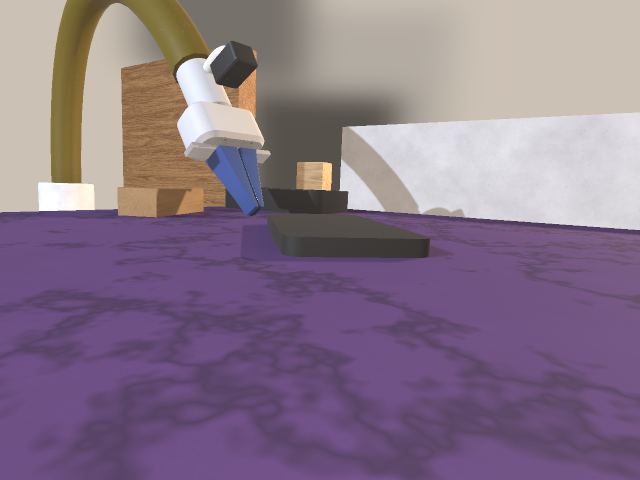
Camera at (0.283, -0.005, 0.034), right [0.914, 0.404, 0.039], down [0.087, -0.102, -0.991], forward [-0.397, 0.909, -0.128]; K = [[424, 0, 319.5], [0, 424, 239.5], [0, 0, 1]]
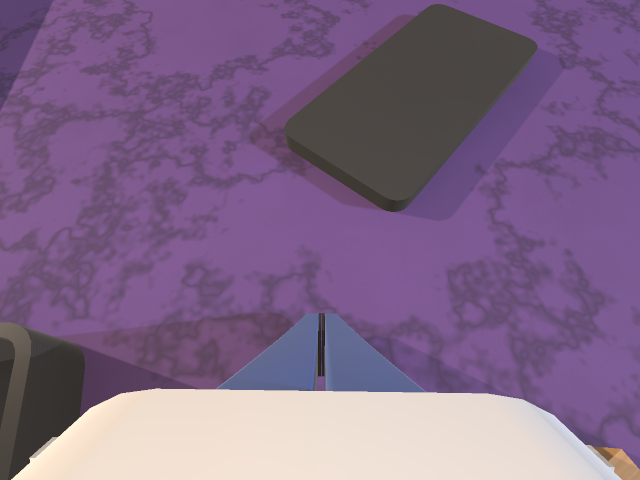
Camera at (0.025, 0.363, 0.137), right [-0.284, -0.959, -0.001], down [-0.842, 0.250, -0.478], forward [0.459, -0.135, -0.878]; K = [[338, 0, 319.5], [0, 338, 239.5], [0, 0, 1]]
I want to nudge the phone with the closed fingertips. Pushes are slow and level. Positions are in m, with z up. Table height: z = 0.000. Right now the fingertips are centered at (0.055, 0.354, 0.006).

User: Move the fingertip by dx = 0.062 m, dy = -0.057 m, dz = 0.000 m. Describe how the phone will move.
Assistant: It slides along with almost no turn.

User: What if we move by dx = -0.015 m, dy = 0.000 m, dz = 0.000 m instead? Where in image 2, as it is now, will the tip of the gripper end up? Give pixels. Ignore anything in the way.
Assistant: (333, 374)
